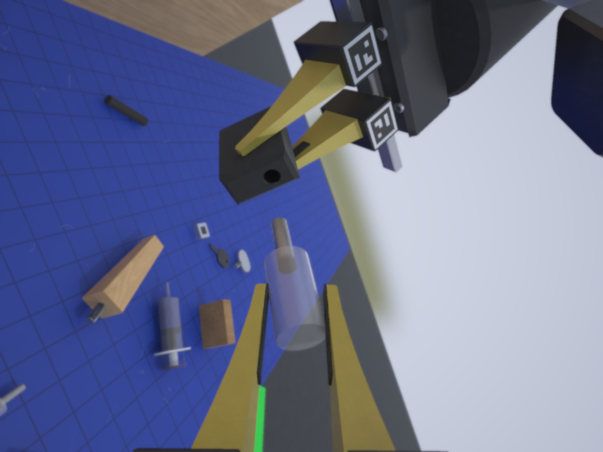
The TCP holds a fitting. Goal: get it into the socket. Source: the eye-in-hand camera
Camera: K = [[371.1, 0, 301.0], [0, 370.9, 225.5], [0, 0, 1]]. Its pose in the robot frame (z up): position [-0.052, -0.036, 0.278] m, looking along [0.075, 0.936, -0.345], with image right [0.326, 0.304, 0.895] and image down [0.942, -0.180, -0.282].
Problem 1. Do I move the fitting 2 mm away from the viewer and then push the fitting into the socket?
Not yet. That move goes the wrong way. Tilt the fitting's back end 3.0° toward the viewer, pivoting on its tip. Shift the fitting 2 mm toward the viewer. Then push it straight in.
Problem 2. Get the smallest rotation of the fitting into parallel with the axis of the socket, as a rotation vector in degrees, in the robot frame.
[0, 0, -3]
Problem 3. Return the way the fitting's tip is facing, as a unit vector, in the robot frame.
[-0.67, 0.71, -0.20]
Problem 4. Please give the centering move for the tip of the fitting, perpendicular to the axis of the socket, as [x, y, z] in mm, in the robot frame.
[-1.5, -1.0, 1.1]
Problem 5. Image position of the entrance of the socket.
(271, 176)
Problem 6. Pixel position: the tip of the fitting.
(278, 222)
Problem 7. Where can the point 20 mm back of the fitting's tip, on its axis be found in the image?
(288, 269)
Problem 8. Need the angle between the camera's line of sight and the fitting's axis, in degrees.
45.5
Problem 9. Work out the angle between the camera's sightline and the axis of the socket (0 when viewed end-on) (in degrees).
35.4
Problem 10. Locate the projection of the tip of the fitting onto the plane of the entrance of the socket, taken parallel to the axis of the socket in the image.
(271, 181)
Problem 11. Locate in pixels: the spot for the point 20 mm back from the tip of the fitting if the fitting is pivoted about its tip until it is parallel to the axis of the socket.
(286, 267)
